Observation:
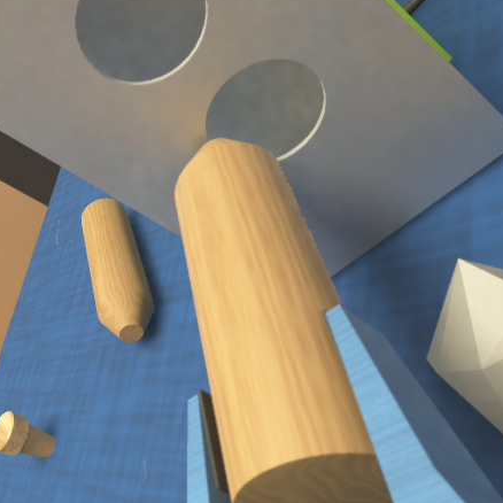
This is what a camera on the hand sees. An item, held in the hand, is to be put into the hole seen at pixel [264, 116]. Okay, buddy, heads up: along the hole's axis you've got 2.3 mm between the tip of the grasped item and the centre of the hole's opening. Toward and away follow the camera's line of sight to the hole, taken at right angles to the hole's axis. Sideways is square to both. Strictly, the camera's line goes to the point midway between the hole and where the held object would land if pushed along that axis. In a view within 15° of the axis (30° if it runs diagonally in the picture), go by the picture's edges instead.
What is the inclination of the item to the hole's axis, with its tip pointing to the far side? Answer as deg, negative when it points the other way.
1
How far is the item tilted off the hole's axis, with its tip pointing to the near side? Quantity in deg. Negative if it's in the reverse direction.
-1
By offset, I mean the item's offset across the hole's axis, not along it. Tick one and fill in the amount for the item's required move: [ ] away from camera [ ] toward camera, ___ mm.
Toward camera, 3.9 mm
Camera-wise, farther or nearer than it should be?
Farther
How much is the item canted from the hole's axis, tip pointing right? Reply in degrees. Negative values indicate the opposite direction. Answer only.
1
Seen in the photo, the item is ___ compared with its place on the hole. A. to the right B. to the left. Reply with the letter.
B
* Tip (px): [218, 155]
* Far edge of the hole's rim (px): [280, 160]
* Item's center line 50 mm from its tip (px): [256, 280]
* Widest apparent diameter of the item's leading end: 42 px
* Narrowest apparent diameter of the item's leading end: 34 px
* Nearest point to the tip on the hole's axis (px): [266, 120]
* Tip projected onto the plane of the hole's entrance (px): [216, 151]
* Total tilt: 1°
